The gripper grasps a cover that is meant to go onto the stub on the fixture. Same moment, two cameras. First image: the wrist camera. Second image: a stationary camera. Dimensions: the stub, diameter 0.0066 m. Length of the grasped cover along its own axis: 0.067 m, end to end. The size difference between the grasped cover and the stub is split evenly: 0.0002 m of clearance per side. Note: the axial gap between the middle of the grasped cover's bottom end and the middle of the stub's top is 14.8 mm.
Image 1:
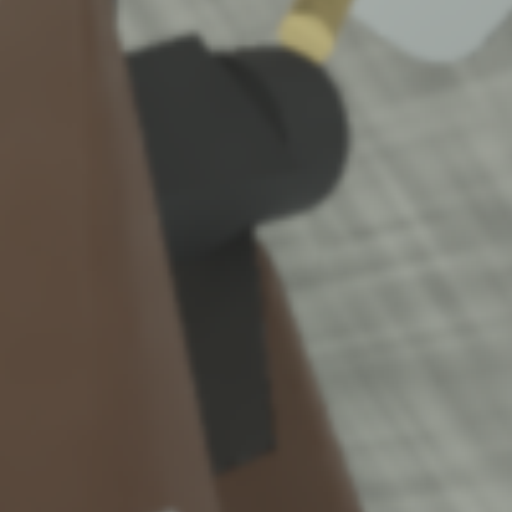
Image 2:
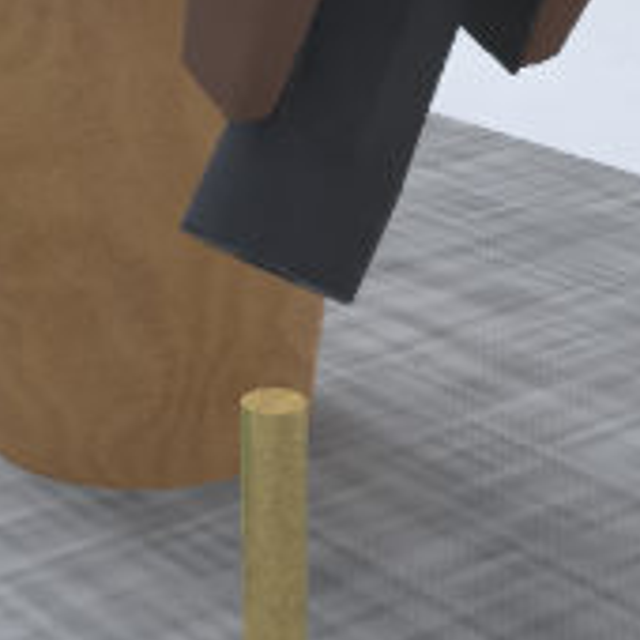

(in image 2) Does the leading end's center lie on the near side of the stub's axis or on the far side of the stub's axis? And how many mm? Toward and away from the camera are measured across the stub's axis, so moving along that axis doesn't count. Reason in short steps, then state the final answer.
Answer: Image 2: leading end at (264,266), stub at (273,401)
Image 1: leading end at (278,129), stub at (305,38)
Let g be the gap along the axis, d the offset away from image 2's camera, and s the offset to the right in image 2
s ≈ -0.9 mm
In image 2 it looks 13.0 mm out along the axis: 0.92 g + 0.4 d = 13.0
In image 1 it looks 1.6 mm across the axis (right is positive): -0.97 d - 0.23 s = 1.6
Solving: g = 14.8 mm, d = -1.4 mm
Answer: Near side, 1.4 mm
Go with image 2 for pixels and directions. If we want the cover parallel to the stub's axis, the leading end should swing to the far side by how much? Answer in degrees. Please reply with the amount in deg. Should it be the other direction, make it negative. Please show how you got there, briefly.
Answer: If it were straight, the cover would be seen about 70° from end-on
It's seen about 93° from end-on
Its tail end leans 93 - 70 = 23° to the far side, so its leading end points to the near side
Answer: 23
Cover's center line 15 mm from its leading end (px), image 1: (197,145)
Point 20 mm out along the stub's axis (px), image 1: (251,149)
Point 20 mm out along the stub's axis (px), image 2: (273,211)
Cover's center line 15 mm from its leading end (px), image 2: (327,127)
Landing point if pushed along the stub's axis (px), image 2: (265,407)
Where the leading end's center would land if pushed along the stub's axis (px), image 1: (316,47)
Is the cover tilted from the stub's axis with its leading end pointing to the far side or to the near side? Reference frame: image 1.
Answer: Far side
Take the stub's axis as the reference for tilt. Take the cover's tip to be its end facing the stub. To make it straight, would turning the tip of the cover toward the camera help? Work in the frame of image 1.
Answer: Yes
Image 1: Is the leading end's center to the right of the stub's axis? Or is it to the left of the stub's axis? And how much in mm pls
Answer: Right, 1.6 mm
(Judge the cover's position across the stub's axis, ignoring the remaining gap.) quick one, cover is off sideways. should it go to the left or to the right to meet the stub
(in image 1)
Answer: to the left
